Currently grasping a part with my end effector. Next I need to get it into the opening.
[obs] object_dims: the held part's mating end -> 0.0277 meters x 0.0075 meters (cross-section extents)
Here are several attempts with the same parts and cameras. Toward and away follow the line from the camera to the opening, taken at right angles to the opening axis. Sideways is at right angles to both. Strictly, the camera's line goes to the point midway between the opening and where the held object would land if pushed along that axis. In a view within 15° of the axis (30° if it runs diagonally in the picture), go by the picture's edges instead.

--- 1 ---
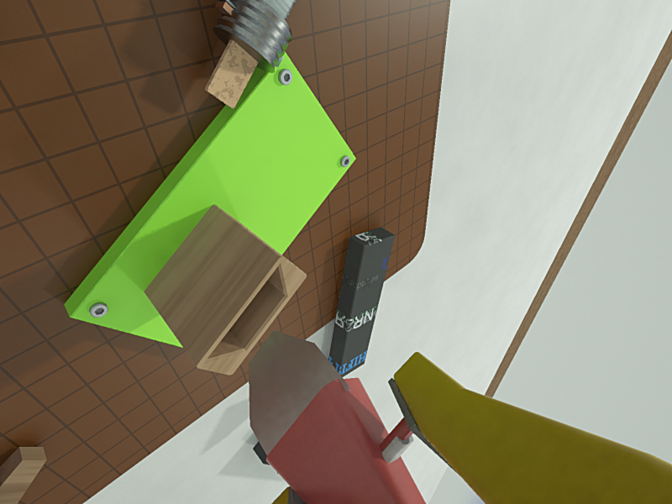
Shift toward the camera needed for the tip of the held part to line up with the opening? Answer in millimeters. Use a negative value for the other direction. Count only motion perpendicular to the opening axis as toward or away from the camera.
-3.4

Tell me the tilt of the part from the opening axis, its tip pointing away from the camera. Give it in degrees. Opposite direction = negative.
-5

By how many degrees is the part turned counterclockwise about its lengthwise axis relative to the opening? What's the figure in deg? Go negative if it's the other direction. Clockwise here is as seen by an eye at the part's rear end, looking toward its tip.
+11
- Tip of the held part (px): (264, 347)
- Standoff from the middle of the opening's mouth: 12.5 mm

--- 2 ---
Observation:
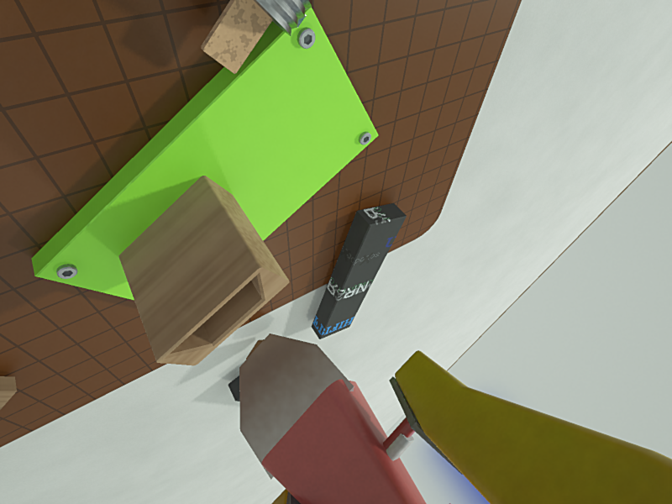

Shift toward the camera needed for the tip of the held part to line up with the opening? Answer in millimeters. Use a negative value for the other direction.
+0.6

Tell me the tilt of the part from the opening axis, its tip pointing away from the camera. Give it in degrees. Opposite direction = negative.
+5

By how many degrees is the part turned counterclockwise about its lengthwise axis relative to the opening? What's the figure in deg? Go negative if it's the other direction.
-2
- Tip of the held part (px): (257, 351)
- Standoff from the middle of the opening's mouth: 12.7 mm
